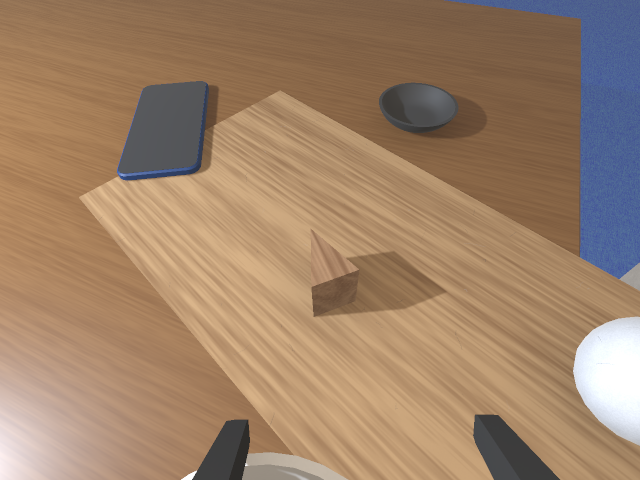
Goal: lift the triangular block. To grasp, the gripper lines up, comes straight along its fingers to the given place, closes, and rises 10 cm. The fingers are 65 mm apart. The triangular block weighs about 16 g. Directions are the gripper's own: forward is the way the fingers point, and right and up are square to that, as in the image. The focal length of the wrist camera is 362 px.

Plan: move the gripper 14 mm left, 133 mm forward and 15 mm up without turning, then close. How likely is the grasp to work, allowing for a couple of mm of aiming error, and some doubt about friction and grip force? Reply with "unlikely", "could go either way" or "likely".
could go either way

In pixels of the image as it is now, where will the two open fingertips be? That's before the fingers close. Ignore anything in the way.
(265, 258) and (367, 256)

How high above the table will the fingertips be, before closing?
36 mm

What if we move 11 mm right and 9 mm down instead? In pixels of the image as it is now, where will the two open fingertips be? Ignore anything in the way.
(290, 456) and (510, 452)

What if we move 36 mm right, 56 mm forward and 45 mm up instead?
(353, 235) and (511, 231)

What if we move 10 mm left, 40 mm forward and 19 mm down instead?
(247, 400) and (406, 396)

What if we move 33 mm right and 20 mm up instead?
(361, 364) and (597, 359)

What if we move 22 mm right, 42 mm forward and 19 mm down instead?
(324, 393) and (482, 390)

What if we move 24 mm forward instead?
(262, 382) and (446, 378)
